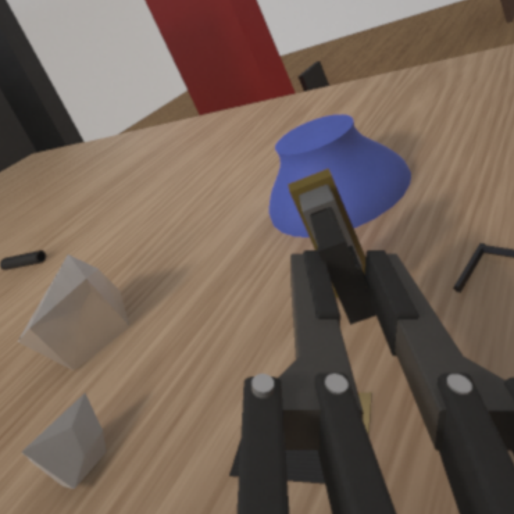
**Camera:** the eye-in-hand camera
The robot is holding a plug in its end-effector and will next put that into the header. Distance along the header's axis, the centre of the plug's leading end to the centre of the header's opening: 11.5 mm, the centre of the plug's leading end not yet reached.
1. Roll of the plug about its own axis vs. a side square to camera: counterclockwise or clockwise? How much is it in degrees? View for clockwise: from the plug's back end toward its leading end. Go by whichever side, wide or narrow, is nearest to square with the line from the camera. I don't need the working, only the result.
4 degrees counterclockwise
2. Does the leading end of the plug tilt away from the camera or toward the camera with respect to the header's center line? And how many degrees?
0 degrees
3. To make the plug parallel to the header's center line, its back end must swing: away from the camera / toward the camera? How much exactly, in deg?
0 degrees
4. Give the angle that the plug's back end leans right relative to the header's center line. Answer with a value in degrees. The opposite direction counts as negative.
0
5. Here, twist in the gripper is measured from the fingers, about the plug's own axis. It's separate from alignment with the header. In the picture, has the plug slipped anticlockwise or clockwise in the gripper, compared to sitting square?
anticlockwise
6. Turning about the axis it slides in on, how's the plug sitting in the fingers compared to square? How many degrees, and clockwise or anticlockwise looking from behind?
23 degrees anticlockwise
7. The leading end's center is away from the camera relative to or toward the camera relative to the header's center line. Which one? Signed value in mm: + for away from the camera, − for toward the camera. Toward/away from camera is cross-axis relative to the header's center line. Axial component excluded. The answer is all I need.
-5.9
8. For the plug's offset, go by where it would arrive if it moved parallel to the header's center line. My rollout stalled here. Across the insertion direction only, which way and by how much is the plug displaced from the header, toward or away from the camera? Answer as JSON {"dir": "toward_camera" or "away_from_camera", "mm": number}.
{"dir": "toward_camera", "mm": 5.9}
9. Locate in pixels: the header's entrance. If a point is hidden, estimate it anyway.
(333, 239)
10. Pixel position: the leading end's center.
(334, 243)
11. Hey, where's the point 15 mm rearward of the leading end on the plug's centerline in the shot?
(342, 267)
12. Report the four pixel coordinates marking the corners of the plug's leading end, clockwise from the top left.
(309, 215), (331, 207), (358, 269), (336, 277)
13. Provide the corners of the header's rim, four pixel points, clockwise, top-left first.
(309, 214), (331, 205), (356, 264), (334, 272)
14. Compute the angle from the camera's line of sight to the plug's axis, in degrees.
33
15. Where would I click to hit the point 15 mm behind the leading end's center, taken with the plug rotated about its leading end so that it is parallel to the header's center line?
(342, 267)
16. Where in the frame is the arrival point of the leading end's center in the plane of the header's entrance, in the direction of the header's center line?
(328, 226)
